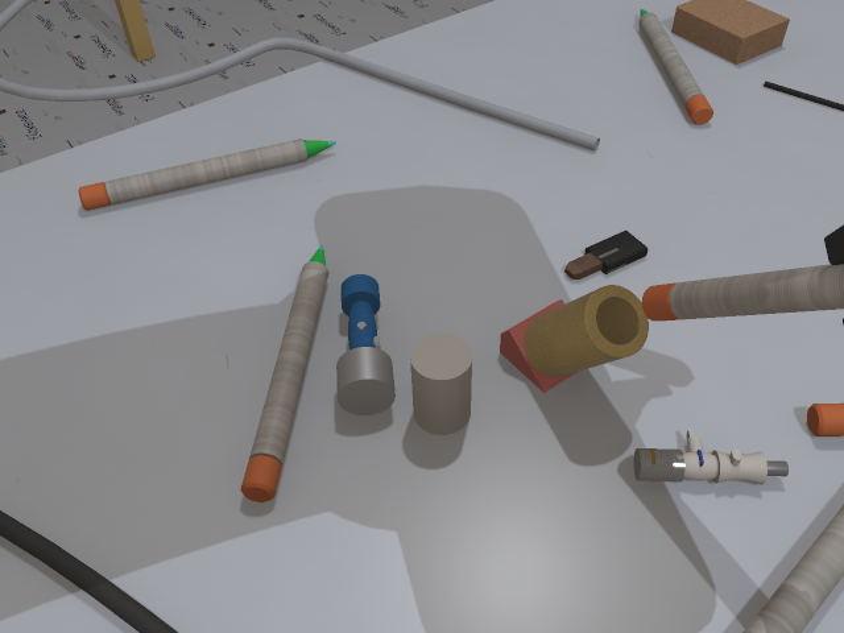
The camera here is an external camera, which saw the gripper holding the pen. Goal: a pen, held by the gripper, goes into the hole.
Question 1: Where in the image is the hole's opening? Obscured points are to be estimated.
(617, 320)
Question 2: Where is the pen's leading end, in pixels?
(652, 303)
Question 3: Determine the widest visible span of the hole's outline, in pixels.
50
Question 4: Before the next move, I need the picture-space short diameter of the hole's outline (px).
41
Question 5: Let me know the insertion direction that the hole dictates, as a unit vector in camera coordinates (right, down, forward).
[-0.33, 0.22, 0.92]
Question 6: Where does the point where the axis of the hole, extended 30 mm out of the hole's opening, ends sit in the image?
(678, 297)
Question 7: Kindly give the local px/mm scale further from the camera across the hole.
2.7
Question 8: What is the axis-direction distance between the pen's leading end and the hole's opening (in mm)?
11.8
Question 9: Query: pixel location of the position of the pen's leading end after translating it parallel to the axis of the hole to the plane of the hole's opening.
(630, 312)
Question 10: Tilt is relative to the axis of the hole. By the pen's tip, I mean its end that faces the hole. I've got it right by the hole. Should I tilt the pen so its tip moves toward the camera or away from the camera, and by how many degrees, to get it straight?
Tip away from the camera, 5°
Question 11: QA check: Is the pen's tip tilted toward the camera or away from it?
The tip is tilted 5° toward the camera.
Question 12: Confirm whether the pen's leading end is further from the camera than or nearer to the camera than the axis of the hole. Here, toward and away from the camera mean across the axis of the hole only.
further
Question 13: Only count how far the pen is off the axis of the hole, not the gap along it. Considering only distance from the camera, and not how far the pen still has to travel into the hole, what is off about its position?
It is too far from the camera
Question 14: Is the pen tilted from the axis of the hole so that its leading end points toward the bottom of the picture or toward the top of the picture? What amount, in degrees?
11 degrees up
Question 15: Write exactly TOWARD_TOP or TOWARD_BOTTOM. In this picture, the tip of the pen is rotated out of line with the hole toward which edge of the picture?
TOWARD_TOP
